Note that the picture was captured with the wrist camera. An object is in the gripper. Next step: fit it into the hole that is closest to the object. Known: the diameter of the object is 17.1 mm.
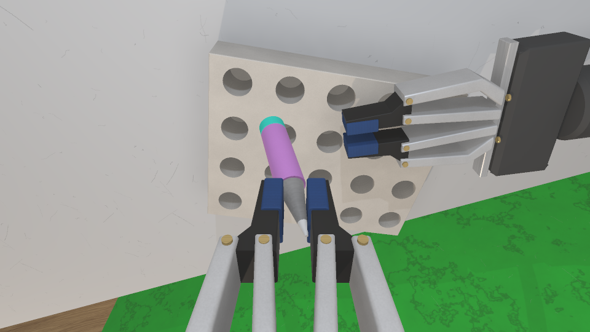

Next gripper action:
Tilt the object's back end 14 degrees to the left and 7 degrees toward the viewer, pivoting on its leading end. Move the object 11.4 mm to the right and 8.4 mm toward the viewer. Then push it straight in.
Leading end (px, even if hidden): (271, 125)
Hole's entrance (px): (290, 90)
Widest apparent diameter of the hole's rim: 29 px
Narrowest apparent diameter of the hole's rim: 27 px
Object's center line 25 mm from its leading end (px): (278, 149)
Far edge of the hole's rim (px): (288, 103)
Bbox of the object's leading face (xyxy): [260, 116, 282, 134]
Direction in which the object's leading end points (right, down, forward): [-0.24, -0.67, 0.70]
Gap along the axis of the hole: 43.6 mm
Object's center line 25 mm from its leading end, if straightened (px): (269, 145)
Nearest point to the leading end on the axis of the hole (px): (289, 116)
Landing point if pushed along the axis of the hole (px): (274, 99)
